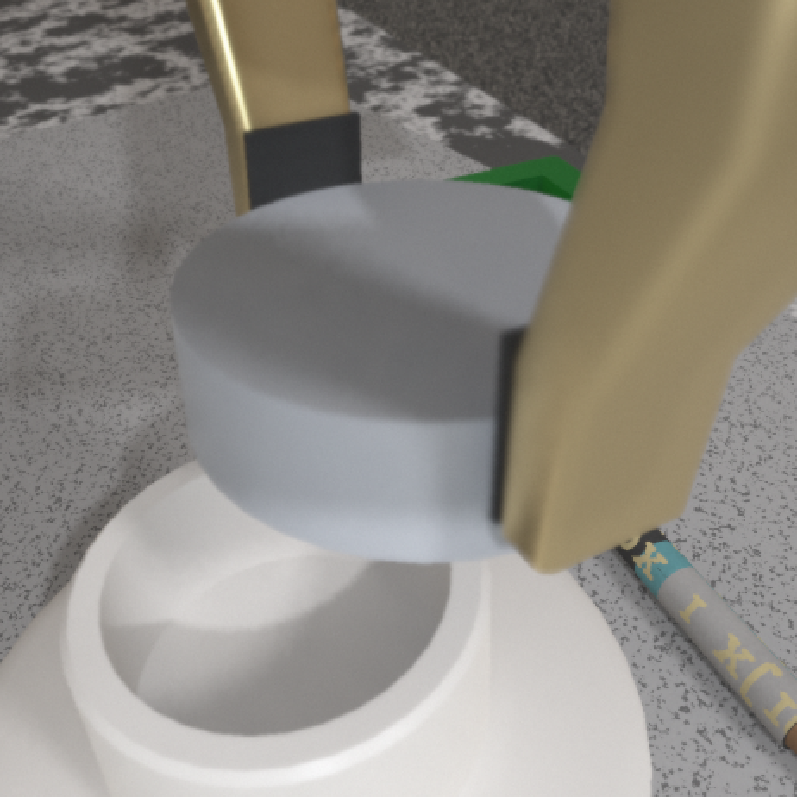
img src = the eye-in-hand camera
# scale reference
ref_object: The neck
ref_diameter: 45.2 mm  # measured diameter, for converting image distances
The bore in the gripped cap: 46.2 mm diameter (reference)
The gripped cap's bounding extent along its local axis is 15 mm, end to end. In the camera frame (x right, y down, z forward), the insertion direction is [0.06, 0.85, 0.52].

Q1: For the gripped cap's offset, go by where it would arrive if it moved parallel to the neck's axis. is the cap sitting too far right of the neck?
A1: yes
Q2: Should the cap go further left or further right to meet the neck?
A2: left
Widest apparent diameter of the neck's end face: 420 px
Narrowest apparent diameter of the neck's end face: 324 px
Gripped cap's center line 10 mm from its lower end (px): [421, 312]
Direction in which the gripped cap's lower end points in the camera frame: [0.02, 0.88, 0.48]
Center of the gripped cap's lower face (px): [420, 393]
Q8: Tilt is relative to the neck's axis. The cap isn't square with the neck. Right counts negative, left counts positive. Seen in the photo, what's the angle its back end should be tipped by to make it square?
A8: 3°
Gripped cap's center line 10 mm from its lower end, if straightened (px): [417, 315]
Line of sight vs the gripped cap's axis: 55°
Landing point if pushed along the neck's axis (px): [425, 495]
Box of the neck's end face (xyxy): [67, 436, 481, 769]
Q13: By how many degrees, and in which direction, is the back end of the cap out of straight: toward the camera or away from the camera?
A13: 3°, away from the camera
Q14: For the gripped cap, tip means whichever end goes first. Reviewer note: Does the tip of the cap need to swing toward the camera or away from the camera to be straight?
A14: The tip needs to swing 3° away from the camera.
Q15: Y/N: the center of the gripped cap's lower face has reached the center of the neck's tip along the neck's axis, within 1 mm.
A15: No
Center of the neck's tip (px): [276, 571]
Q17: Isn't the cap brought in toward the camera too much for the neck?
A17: No
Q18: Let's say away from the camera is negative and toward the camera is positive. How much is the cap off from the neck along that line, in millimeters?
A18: -9 mm
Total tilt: 4°
